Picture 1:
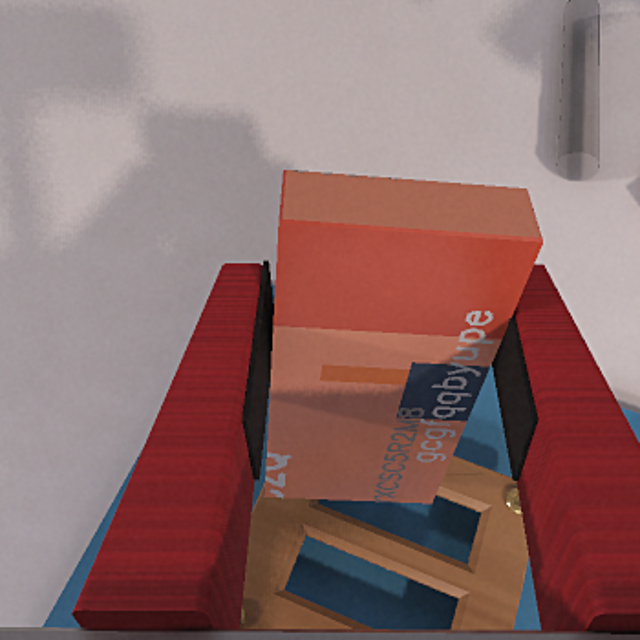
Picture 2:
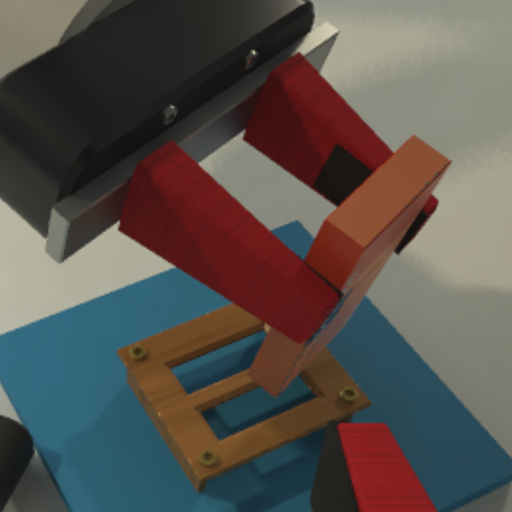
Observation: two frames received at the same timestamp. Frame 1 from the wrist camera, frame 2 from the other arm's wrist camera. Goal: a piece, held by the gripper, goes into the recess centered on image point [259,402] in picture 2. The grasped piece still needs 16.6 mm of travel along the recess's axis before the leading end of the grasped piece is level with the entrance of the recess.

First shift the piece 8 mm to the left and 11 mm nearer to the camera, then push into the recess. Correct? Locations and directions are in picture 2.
Not yet. Tilt the piece's back end 8.0 degrees to the left and 8.4 degrees further from the camera, pivoting on its bottom. Roll it 20.7 degrees clockwise, as seen from its back end. Then make that move, and slide it straight in.
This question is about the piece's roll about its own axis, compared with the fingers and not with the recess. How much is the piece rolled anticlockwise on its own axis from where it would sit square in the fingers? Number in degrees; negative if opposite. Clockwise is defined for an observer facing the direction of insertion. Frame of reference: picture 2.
1.0
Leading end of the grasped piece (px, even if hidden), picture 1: (348, 476)
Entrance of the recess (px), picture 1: (400, 506)
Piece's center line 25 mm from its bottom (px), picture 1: (362, 416)
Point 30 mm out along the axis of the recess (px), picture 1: (415, 468)
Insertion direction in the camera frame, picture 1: [-0.04, 0.56, 0.83]
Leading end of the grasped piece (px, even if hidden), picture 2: (296, 350)
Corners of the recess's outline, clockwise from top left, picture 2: (199, 409), (296, 367), (318, 394), (219, 438)
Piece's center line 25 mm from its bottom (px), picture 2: (319, 310)
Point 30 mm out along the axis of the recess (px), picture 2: (271, 345)
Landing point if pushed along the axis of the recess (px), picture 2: (288, 381)
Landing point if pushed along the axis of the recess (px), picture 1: (345, 496)
